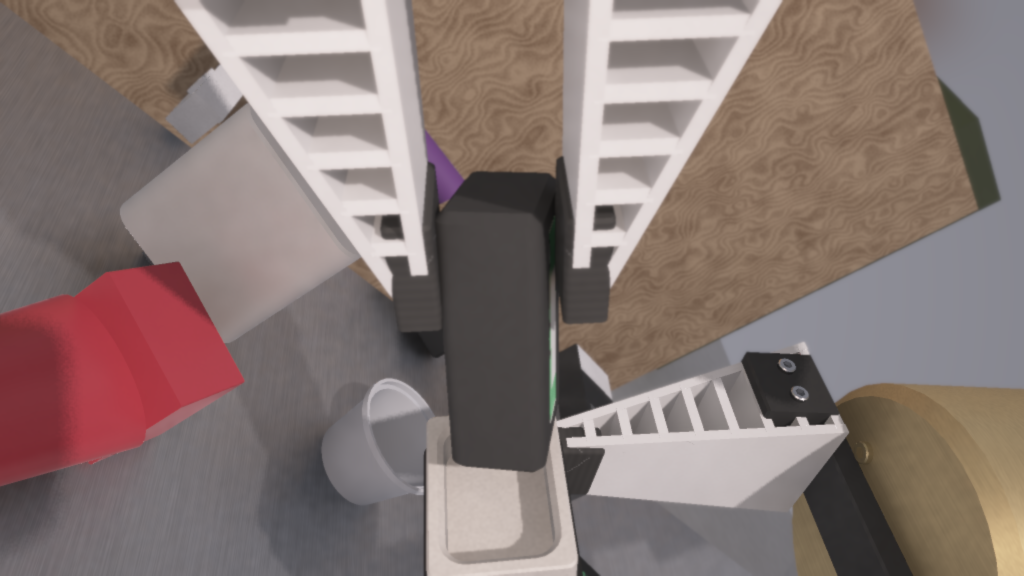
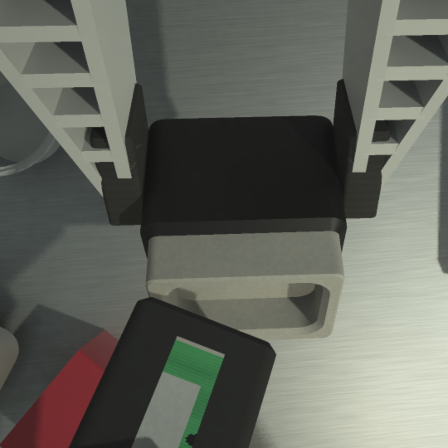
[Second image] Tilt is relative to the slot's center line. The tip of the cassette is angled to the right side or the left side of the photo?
It is angled to the right side.
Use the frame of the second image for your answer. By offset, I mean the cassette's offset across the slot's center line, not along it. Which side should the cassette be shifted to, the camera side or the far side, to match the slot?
The far side, 2.6 mm.
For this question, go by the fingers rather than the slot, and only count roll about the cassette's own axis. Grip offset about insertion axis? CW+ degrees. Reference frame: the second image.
+11°
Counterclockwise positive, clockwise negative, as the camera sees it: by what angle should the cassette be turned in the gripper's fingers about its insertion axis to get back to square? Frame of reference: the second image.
11°
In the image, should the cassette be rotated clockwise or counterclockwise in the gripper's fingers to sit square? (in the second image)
counterclockwise
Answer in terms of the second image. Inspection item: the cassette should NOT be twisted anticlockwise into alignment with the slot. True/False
False
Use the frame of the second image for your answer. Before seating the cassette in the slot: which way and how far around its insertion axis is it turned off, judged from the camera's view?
clockwise 14°
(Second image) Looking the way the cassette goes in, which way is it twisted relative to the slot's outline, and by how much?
Clockwise, 14°
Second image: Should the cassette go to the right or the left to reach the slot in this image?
The right
